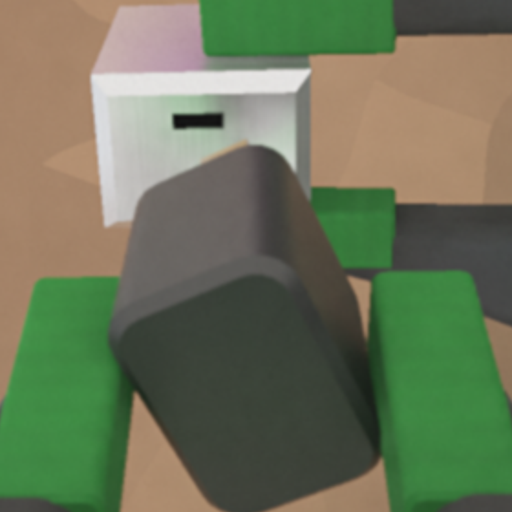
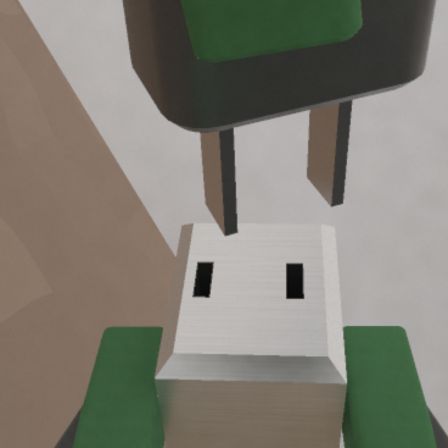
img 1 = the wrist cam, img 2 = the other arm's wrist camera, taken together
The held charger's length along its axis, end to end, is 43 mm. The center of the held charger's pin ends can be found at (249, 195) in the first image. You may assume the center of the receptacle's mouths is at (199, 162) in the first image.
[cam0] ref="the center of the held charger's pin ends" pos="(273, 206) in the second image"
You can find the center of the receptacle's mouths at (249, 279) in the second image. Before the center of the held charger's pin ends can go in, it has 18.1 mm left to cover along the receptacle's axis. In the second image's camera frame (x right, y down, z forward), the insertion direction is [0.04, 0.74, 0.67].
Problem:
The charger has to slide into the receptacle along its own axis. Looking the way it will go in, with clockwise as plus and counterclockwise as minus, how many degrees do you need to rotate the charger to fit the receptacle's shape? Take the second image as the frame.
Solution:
+25°
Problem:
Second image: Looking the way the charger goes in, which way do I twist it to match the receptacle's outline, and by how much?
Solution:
Clockwise, 25°
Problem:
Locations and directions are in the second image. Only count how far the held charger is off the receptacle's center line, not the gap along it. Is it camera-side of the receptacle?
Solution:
Yes.
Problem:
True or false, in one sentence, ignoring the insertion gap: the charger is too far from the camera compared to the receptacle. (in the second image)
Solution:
False, it is not too far from the camera.
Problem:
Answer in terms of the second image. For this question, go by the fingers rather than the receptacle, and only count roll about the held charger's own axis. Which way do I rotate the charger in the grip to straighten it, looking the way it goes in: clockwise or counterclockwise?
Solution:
clockwise
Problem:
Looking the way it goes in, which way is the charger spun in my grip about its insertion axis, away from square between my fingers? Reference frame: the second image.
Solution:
Counterclockwise
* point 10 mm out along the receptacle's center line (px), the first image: (196, 193)
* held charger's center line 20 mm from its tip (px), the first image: (249, 274)
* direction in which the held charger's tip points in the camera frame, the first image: [0.03, -0.44, 0.90]
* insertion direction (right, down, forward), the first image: [0.03, -0.44, 0.90]
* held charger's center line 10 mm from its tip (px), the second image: (274, 129)
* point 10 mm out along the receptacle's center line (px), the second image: (247, 223)
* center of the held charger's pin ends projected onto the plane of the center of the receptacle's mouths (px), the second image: (273, 317)
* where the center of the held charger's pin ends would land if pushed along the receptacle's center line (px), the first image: (249, 139)
